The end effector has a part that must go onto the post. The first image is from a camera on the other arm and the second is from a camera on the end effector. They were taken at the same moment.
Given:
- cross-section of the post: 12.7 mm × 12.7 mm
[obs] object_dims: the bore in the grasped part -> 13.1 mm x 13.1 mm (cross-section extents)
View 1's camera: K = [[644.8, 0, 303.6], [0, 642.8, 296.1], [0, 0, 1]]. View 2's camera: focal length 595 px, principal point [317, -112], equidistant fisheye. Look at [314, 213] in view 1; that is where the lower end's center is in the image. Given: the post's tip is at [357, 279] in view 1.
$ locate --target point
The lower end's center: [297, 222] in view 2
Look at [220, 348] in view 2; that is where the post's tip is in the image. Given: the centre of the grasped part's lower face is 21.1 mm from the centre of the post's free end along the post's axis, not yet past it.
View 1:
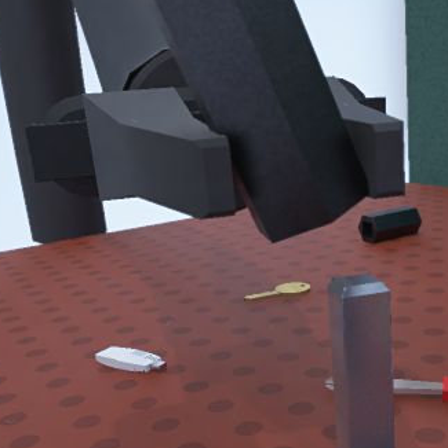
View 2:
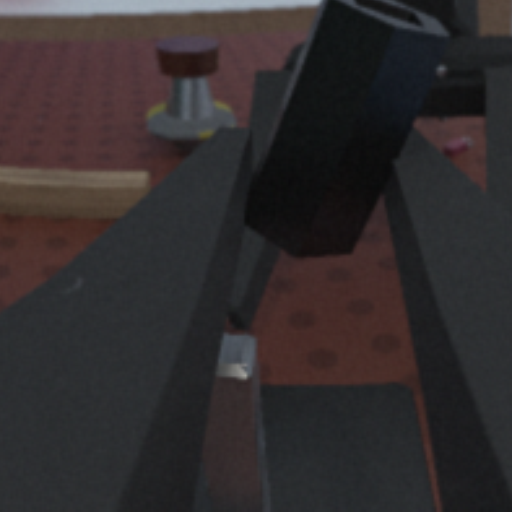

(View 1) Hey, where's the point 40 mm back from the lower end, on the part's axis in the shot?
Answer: [228, 22]
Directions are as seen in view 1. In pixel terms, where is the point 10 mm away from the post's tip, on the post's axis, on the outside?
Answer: [355, 240]
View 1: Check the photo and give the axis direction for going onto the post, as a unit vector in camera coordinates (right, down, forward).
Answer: [0.07, 0.95, 0.31]
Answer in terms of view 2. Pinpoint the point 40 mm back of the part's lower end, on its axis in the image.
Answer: [369, 51]
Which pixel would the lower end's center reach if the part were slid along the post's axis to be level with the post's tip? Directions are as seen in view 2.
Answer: [298, 299]
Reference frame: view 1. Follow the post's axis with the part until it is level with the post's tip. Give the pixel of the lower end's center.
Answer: [320, 309]
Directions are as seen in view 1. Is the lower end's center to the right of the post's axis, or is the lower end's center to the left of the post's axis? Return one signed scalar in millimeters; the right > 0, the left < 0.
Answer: -8.9
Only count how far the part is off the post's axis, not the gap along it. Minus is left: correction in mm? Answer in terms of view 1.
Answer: 8.9 mm
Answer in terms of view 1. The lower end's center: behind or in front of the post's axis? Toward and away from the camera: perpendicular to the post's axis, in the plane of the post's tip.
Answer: In front
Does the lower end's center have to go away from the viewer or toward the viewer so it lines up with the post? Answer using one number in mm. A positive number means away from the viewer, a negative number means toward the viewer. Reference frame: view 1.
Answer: 20.9
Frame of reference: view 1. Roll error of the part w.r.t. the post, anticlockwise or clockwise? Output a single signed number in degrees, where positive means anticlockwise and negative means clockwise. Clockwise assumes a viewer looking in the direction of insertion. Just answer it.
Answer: 0
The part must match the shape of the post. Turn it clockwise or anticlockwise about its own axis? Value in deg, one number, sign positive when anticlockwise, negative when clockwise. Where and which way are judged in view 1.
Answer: 0
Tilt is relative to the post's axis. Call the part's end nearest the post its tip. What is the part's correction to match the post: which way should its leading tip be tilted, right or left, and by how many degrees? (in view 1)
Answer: Left, 20 degrees
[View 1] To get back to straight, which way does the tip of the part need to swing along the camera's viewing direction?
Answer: Toward the camera
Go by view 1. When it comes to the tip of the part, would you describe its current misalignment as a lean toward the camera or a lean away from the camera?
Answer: Away
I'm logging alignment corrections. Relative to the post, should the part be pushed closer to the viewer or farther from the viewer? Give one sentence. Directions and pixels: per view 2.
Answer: It should be pushed closer to the viewer.
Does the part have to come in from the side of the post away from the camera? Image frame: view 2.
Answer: Yes
